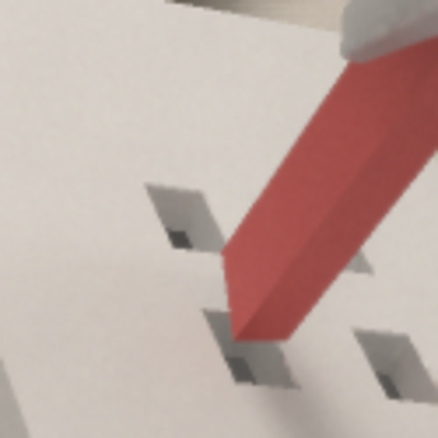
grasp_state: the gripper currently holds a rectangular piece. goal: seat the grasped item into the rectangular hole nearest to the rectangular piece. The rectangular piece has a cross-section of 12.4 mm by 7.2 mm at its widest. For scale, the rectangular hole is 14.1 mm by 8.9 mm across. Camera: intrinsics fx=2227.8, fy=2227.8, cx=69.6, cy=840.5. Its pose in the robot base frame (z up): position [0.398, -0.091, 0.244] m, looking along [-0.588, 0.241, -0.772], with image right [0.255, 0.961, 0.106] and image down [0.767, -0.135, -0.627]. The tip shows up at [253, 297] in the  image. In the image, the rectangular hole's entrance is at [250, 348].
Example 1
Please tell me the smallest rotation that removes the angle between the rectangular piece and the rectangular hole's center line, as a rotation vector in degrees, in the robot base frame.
[-9, -25, 6]

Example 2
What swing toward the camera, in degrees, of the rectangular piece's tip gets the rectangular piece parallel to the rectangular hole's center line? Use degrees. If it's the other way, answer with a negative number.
26

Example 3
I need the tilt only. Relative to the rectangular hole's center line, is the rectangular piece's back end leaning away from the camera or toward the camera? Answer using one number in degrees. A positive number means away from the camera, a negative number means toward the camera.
-26

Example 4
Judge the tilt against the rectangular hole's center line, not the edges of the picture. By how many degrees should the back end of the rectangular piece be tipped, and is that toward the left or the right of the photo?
6°, toward the left.

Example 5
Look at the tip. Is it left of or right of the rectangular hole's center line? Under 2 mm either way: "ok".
left

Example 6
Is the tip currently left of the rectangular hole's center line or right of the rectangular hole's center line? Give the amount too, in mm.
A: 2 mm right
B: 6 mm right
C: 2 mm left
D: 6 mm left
C

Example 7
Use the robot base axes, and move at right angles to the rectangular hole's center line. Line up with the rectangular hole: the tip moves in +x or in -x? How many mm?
+x, 4 mm

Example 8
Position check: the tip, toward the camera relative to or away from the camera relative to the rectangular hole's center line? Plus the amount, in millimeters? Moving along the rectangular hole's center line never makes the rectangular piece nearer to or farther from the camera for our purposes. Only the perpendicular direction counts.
away, 4 mm

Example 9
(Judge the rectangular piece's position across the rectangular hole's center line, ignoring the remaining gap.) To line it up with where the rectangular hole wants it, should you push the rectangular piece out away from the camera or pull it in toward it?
Pull in

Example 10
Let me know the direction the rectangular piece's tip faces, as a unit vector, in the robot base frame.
[-0.43, -0.06, -0.90]

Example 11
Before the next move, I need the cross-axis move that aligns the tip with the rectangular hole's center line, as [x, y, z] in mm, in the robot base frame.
[4.4, 0.1, 0.0]
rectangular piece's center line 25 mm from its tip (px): [326, 196]
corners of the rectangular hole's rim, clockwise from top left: [203, 310], [264, 317], [298, 388], [236, 381]
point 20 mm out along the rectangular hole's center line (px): [313, 217]
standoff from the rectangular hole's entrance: 5 mm
